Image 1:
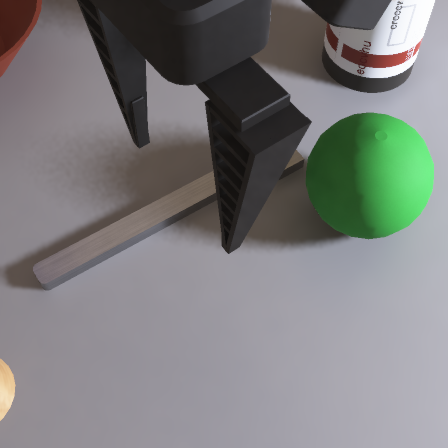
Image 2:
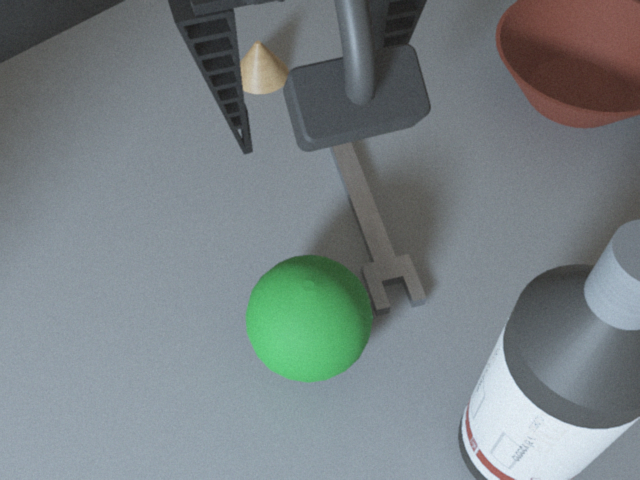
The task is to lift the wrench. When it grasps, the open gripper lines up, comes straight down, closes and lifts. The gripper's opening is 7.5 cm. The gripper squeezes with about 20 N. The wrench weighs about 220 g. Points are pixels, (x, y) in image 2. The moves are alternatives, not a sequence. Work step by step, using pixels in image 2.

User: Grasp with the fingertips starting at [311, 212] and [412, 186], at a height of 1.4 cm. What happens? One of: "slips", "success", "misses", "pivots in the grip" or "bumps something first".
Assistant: Way in: clear.
Between the pads: nothing. They close 0.5 cm short of it.
Answer: misses

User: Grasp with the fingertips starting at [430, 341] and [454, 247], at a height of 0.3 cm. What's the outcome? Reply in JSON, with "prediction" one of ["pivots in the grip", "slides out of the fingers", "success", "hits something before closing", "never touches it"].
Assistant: Way in: clear.
Between the pads: nothing. They close 0.6 cm to the side of it.
Answer: {"prediction": "never touches it"}
